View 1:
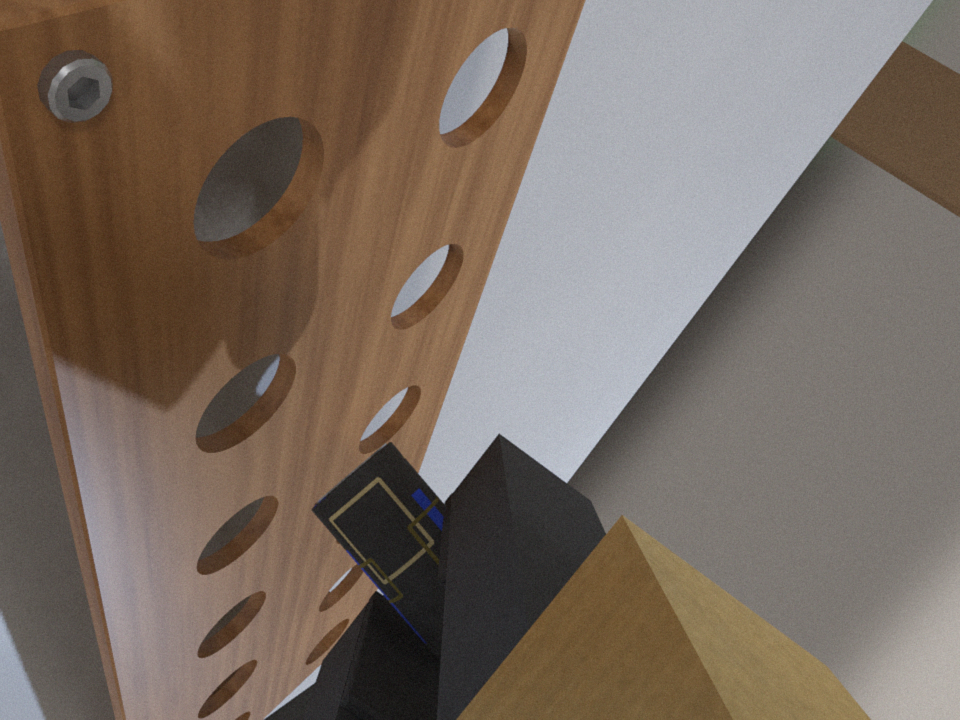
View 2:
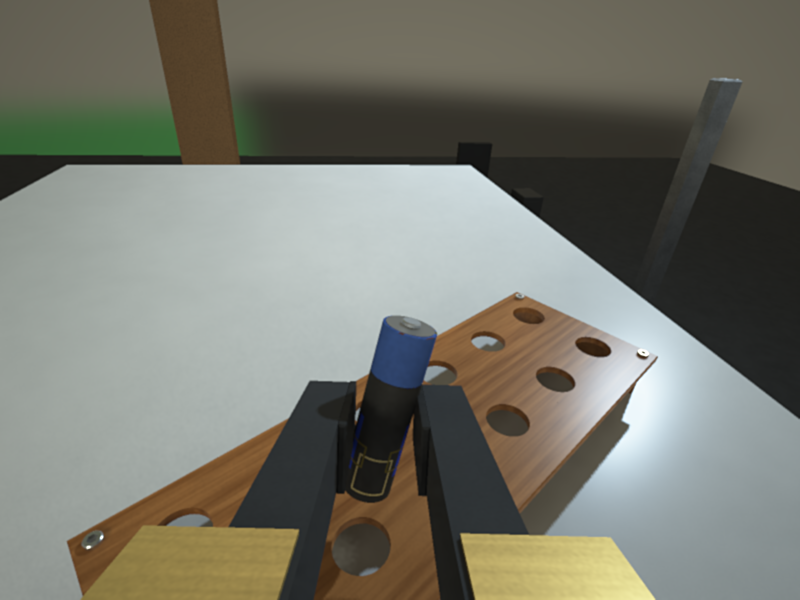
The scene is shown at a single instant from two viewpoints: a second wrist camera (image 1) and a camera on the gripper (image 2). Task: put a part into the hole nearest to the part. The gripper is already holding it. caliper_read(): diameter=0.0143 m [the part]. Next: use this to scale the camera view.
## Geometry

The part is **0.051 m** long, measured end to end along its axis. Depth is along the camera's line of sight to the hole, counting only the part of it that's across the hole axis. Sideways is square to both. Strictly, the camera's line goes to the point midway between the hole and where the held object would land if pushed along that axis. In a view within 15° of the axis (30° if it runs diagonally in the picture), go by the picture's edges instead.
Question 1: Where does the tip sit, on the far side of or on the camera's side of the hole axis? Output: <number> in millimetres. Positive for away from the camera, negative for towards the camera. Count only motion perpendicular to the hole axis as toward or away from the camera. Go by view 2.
9

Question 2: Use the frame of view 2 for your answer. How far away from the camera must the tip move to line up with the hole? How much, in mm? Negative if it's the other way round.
-9

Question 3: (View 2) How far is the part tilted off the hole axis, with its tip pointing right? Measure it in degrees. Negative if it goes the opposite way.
-13

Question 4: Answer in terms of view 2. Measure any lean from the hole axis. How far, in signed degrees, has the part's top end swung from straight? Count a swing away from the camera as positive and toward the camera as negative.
+13°

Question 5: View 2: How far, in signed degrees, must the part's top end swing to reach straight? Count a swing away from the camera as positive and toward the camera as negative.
-13°

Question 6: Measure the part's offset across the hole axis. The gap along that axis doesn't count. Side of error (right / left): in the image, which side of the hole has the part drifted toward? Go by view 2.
Right

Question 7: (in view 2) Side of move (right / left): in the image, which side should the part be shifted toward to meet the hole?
Left
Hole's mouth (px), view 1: (247, 403)
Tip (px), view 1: (350, 473)
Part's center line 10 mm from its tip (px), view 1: (397, 528)
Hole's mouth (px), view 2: (361, 544)
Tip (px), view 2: (365, 485)
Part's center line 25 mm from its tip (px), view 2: (386, 410)
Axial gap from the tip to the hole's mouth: 14 mm
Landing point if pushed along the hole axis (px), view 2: (365, 515)
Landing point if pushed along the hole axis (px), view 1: (279, 409)
